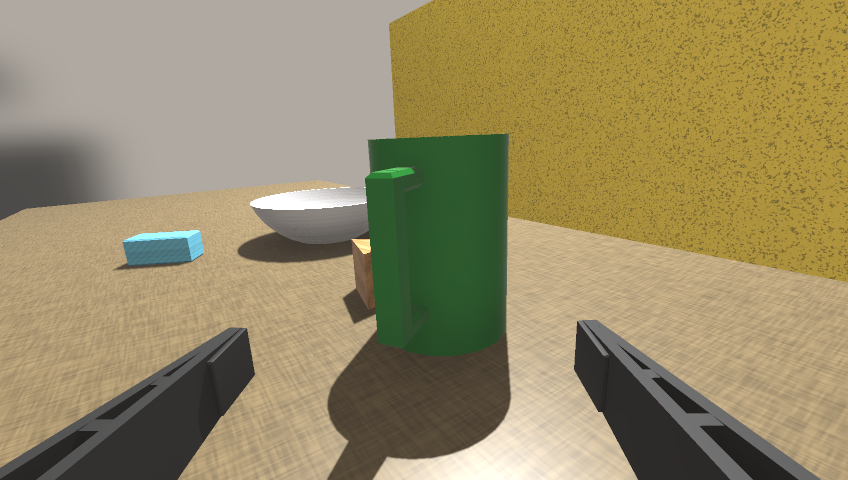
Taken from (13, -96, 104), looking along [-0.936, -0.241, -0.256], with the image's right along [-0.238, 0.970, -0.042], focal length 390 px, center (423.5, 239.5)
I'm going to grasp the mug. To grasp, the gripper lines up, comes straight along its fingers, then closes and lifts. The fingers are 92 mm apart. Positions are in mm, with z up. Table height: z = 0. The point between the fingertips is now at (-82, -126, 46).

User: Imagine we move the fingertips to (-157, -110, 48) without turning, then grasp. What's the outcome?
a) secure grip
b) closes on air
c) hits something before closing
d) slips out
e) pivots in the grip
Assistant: c

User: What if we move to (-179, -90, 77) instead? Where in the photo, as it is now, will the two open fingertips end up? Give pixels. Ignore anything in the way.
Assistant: (437, 194) and (633, 187)

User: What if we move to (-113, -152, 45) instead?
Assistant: (245, 305) and (489, 299)

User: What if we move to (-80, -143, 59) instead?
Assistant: (187, 307) and (511, 299)

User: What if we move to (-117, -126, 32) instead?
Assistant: (316, 336) and (561, 331)

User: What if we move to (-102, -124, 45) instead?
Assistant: (293, 323) and (571, 317)

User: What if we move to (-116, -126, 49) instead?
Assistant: (309, 294) and (563, 288)

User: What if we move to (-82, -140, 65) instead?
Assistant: (197, 287) and (523, 279)
